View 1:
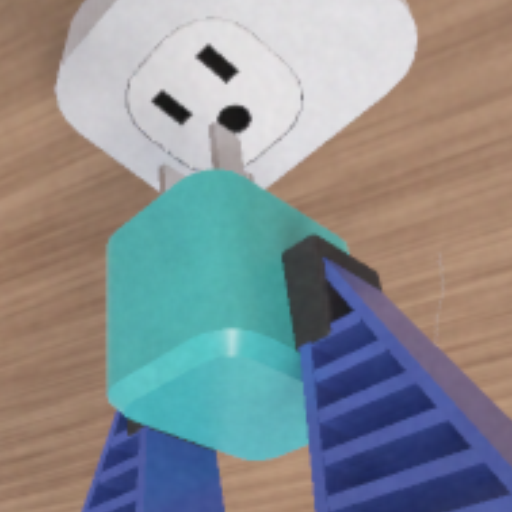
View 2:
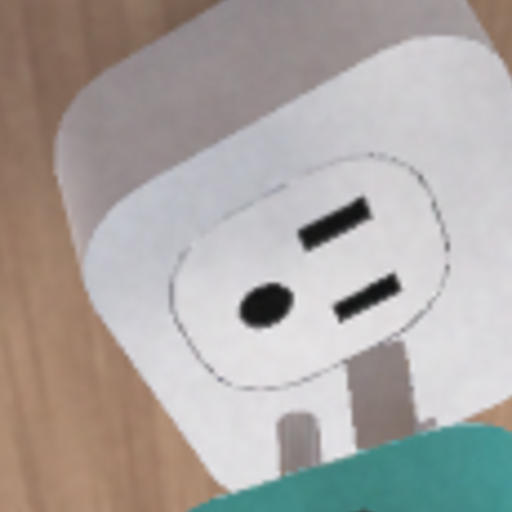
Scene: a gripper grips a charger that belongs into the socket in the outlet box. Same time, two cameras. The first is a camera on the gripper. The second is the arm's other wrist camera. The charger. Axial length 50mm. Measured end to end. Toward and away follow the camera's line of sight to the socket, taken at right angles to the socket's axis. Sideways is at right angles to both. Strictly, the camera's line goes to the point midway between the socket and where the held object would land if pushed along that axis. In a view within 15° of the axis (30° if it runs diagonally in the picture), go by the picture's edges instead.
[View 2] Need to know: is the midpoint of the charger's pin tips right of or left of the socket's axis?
Left
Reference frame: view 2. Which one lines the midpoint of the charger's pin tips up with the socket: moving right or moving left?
Right
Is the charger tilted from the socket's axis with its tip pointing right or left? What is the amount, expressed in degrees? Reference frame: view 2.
Right, 10 degrees
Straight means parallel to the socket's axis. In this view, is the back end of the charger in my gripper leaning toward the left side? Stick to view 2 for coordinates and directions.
Yes
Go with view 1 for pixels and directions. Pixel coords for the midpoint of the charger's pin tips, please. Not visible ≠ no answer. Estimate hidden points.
(218, 164)
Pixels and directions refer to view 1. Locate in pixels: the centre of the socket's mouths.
(213, 102)
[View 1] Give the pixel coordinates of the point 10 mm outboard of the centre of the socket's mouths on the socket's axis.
(213, 131)
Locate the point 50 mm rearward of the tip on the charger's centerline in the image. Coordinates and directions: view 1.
(245, 413)
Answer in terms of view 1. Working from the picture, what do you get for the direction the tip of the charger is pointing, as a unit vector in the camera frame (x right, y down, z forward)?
[0.00, -0.84, 0.54]
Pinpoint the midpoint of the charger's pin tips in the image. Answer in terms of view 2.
(347, 405)
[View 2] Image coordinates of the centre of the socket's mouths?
(311, 283)
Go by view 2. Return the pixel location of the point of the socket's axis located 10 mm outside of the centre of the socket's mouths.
(334, 341)
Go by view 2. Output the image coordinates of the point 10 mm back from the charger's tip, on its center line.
(355, 474)
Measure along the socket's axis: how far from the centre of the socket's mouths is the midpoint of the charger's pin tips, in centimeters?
1.94 cm
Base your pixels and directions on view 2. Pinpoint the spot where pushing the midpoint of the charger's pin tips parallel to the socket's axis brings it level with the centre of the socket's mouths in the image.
(301, 288)
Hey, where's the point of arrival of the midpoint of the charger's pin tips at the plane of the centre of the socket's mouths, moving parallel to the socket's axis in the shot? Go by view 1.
(217, 106)
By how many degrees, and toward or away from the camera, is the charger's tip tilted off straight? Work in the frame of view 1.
10 degrees, toward the camera.
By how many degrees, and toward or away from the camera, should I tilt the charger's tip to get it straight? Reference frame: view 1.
10 degrees, away from the camera.
